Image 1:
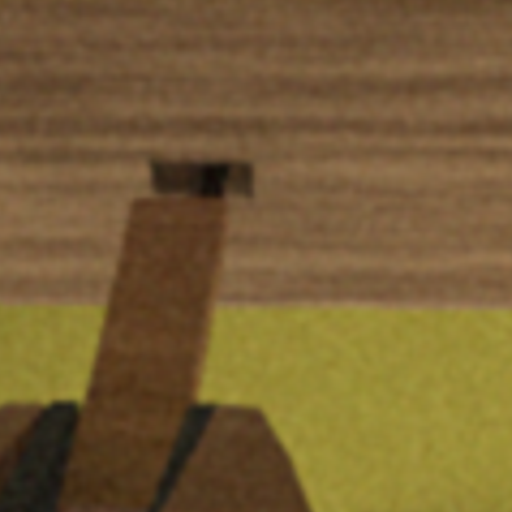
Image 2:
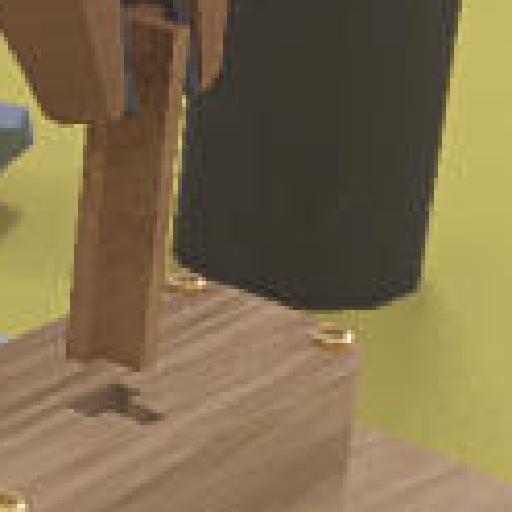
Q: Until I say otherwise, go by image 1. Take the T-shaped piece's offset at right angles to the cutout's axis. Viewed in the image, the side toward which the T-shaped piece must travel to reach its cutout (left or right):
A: Right

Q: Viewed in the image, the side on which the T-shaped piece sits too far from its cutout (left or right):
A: Left

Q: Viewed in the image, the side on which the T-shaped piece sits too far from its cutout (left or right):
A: Left
